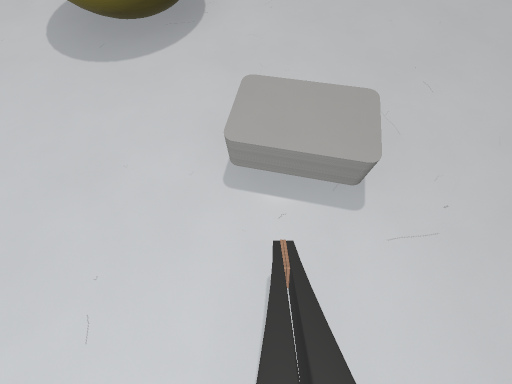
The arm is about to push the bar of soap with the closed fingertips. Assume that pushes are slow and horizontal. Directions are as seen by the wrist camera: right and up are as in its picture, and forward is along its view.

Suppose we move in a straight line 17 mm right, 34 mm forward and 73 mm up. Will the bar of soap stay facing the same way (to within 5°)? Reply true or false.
true

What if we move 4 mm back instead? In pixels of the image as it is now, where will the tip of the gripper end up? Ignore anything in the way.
(283, 250)

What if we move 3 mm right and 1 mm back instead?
(288, 249)
